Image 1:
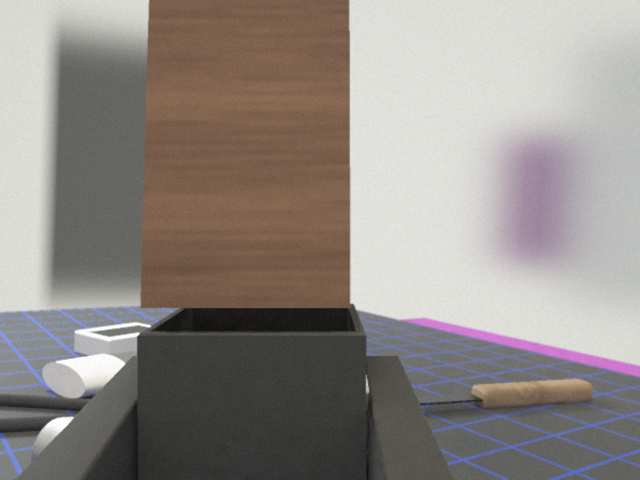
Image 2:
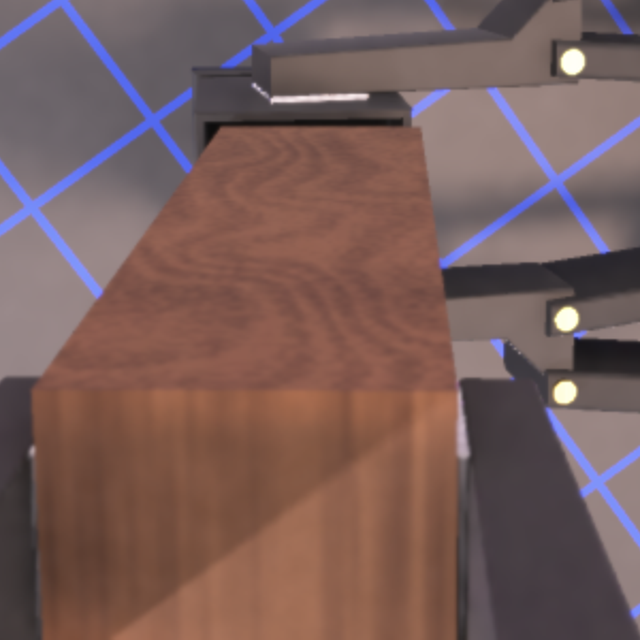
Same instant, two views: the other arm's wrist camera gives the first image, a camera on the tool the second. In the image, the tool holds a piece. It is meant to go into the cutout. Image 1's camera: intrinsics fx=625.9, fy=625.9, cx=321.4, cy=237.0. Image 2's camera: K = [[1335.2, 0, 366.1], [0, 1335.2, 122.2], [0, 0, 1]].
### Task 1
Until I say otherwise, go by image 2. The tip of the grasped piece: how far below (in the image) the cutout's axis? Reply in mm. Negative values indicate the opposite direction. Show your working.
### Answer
Tip at (321, 224), cutout at (305, 217)
Gap along the axis ≈ 2.3 mm
Pushed straight in, it lands at (320, 221)
Its miss has a component of 4.9 px down in the image
Scale that way ≈ 5.48 px/mm
Offset = 4.9 / 5.48 = 0.9 mm
Answer: +0.9

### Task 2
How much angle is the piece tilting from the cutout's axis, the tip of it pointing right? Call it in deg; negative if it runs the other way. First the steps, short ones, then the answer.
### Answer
Tip at (321, 224)
50 mm back along its center line: (304, 311)
If it were straight, that would be at (347, 311)
The difference has a component of 43.2 px left
At about 7.15 px/mm, that's 43.2 / 7.15 = 6.0 mm
Its rear end leans asin(6.0 / 50) = 7° that way, so its tip points right
Answer: +7

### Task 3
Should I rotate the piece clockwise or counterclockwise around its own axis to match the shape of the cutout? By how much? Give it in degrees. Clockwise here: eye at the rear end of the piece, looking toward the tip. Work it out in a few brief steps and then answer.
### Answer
Across its tip, its midline runs from (223, 224) to (420, 224)
Matched to the cutout, that would run from (223, 224) to (420, 224)
So it's rolled about 0°
Answer: 0 degrees

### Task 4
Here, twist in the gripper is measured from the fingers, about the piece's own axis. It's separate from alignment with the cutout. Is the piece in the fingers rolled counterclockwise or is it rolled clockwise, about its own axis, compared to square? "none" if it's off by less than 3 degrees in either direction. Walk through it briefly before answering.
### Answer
Across its tip, its midline runs from (223, 224) to (420, 224)
Square in the fingers, that would run from (223, 224) to (420, 224)
So it's rolled about 0°
Answer: none
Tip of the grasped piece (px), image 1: (256, 306)
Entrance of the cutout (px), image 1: (262, 315)
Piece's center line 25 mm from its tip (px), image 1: (257, 178)
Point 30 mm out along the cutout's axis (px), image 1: (262, 163)
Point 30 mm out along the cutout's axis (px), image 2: (316, 262)
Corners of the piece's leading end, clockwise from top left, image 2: (221, 127), (421, 127), (420, 320), (225, 319)
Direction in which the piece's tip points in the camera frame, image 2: [0.02, -0.17, 0.99]
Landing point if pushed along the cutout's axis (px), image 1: (256, 317)
